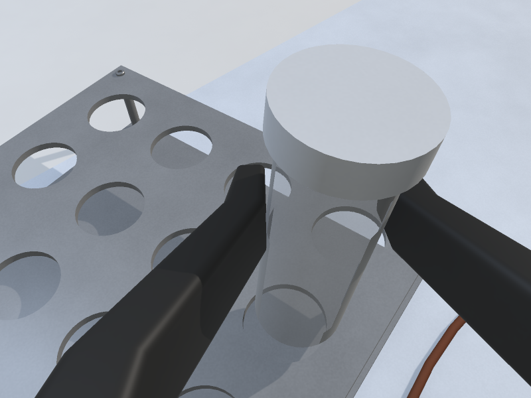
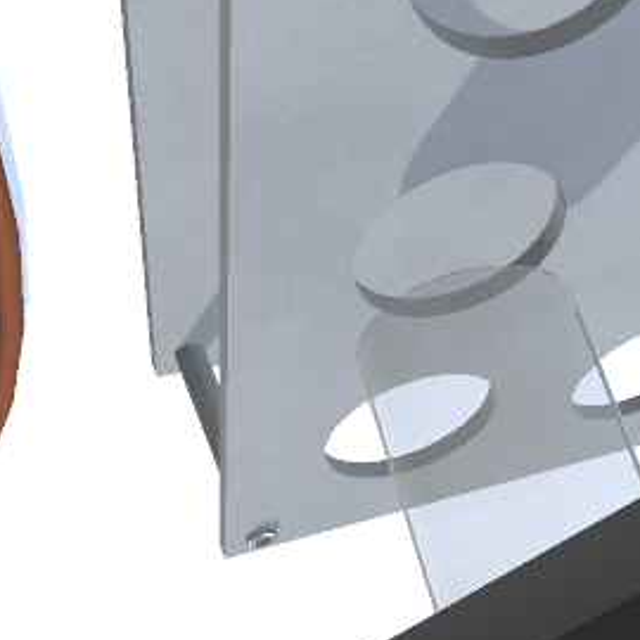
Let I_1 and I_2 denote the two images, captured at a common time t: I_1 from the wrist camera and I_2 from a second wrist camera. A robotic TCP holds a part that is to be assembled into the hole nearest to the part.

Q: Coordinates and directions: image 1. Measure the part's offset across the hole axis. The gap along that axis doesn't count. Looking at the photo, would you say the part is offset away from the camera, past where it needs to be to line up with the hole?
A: Yes

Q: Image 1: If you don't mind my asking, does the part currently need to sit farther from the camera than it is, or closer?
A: closer

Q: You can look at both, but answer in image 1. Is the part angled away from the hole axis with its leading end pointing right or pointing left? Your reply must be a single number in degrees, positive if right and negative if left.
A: -6

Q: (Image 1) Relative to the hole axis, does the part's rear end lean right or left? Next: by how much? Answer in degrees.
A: right, 6°

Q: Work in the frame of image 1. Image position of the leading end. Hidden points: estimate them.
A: [297, 306]

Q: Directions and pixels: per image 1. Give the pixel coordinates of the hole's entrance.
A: [284, 321]

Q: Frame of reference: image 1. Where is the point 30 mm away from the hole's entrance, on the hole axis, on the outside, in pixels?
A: [284, 274]

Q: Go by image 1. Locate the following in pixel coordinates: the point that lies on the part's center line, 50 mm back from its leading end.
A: [326, 207]

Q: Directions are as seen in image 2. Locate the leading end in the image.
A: [466, 327]

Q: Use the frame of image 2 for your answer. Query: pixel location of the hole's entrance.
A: [463, 245]

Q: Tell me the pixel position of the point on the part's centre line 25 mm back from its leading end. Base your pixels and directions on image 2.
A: [531, 513]

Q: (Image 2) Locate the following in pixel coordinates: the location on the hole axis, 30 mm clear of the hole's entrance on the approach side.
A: [565, 449]

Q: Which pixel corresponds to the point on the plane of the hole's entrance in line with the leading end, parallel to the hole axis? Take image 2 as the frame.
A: [435, 264]

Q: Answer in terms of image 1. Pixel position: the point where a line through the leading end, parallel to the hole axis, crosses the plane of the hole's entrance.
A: [297, 320]
